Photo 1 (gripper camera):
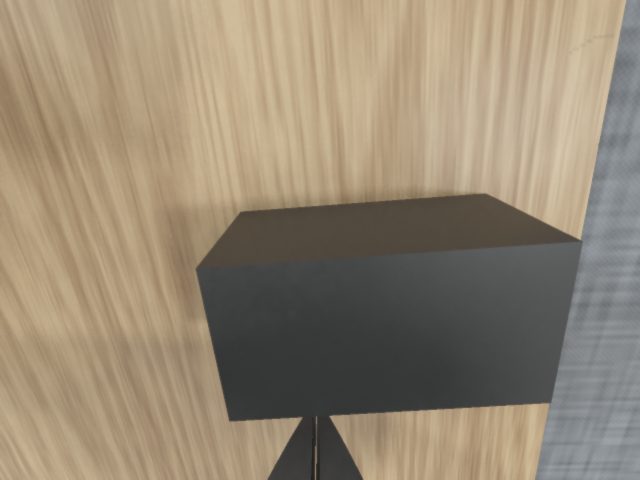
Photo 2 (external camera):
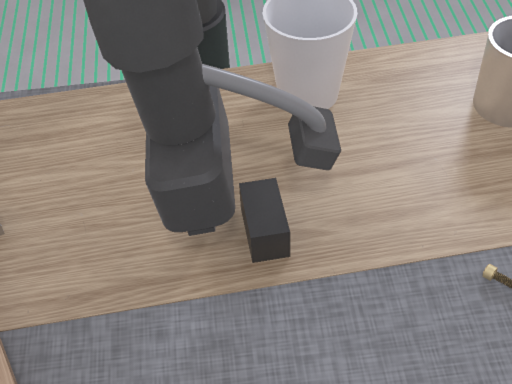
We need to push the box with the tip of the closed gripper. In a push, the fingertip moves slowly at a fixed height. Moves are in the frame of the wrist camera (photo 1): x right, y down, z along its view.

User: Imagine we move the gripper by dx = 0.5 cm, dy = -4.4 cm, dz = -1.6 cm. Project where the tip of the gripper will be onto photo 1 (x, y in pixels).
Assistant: [336, 273]

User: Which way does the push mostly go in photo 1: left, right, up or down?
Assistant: up

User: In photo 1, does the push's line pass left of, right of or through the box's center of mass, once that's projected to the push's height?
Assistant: Left of it

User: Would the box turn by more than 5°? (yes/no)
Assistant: yes
